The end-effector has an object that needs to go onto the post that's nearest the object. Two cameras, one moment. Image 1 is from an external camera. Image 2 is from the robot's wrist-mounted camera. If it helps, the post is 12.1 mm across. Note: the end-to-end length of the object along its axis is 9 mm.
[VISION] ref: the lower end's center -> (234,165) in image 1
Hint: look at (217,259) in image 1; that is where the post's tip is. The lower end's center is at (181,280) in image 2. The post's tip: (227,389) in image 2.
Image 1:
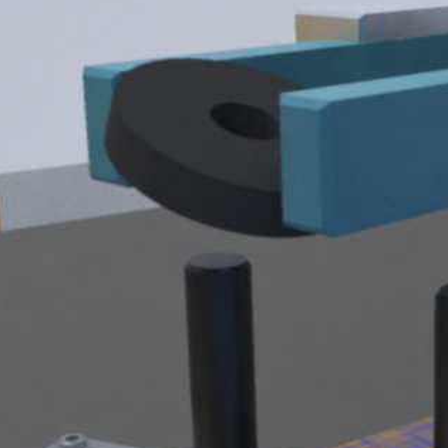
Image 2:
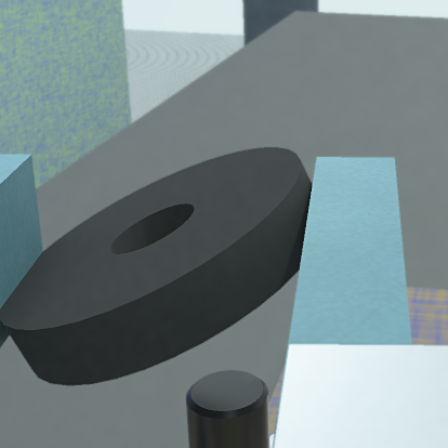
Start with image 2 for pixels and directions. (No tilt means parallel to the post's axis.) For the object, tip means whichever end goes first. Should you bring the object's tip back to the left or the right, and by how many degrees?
The left, 23°
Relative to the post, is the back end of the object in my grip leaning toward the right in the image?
No
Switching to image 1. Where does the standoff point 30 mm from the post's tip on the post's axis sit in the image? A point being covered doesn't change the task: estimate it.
(210,93)
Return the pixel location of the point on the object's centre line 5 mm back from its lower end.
(241,140)
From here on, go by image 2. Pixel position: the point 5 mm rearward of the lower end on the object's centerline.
(165,250)
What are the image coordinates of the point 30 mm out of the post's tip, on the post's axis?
(218,202)
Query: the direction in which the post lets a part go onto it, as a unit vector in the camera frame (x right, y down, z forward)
[-0.01, 0.94, 0.33]
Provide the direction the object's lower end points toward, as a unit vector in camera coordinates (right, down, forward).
[0.38, 0.86, 0.33]
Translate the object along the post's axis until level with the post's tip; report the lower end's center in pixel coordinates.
(188,389)
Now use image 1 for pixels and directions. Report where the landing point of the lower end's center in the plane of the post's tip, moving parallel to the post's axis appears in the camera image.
(238,265)
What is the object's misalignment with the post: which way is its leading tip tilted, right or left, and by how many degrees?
Left, 15 degrees
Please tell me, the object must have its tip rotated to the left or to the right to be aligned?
To the right.
